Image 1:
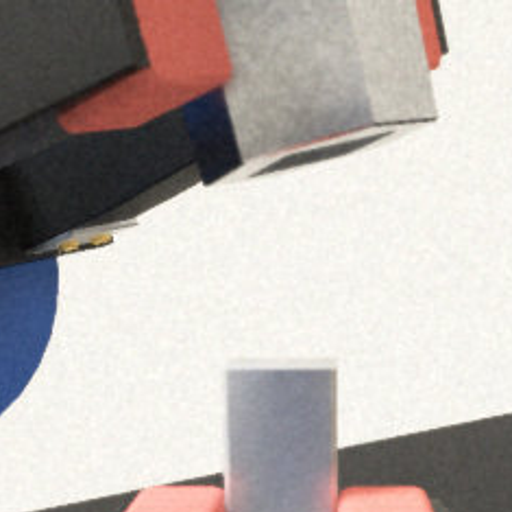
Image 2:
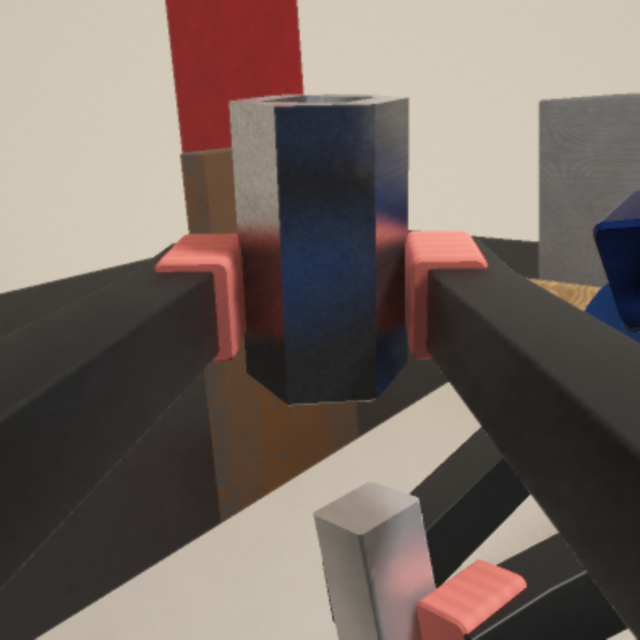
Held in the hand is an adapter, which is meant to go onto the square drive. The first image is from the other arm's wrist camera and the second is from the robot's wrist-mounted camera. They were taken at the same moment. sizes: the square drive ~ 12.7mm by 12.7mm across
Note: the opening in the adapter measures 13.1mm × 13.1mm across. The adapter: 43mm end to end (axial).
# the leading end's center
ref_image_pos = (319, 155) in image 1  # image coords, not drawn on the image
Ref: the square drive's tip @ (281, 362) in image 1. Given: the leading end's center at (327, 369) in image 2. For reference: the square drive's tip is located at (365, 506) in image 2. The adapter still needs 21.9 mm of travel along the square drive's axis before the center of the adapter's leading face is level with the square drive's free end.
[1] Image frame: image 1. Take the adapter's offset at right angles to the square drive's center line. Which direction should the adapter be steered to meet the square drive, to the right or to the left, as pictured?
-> It should be steered to the left.

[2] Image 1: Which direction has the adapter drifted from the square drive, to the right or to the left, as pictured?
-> It has drifted to the right.

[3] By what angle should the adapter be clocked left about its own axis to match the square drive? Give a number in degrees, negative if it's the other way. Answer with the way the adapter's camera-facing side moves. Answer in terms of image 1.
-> 25

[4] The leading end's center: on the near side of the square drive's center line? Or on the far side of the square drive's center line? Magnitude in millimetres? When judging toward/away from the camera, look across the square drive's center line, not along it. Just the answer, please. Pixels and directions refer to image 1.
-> Near side, 1.0 mm

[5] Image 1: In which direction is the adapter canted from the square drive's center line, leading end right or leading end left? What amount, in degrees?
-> Right, 15°

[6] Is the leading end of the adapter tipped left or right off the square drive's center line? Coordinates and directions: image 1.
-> Right

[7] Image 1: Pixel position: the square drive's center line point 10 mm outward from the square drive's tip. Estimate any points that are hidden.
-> (280, 271)

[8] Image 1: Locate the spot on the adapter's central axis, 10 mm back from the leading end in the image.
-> (294, 54)

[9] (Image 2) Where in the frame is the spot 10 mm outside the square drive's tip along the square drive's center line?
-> (354, 446)

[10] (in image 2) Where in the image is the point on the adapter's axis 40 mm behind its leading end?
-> (320, 118)

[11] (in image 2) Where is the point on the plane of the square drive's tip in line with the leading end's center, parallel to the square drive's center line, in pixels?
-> (352, 497)

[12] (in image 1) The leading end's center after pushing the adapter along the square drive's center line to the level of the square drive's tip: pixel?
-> (319, 363)

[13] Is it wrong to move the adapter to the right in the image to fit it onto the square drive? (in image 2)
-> No

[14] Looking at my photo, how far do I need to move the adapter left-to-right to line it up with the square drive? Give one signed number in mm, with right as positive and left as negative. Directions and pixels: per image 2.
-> +1.8 mm
